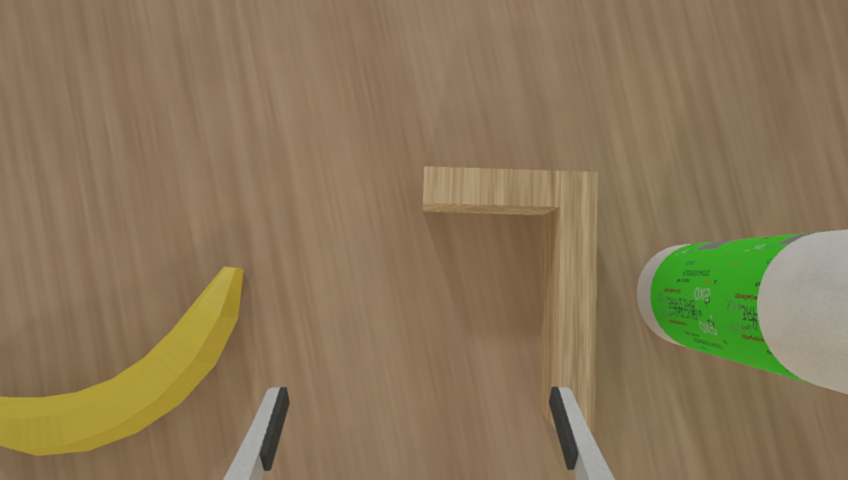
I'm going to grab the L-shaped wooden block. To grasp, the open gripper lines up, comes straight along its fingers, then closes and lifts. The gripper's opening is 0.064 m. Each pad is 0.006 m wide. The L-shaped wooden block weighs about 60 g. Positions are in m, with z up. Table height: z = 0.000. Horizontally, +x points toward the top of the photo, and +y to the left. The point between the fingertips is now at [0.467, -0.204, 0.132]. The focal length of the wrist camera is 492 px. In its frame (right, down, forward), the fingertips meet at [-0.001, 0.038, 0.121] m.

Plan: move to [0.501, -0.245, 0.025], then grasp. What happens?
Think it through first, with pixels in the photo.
Open fingertips: [438, 261] and [575, 261]
Their height above the table: 0.025 m
Way in: a finger hits the L-shaped wooden block at [584, 281].
Answer: A finger hits the L-shaped wooden block on the way in.

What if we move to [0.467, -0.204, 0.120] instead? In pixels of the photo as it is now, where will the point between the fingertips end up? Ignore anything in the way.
[419, 382]

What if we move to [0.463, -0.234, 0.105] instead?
[516, 384]

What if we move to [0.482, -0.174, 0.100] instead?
[322, 319]

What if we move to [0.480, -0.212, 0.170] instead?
[463, 374]

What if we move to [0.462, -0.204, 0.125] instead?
[419, 409]

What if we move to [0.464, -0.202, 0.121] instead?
[409, 395]

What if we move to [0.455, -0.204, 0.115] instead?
[419, 425]
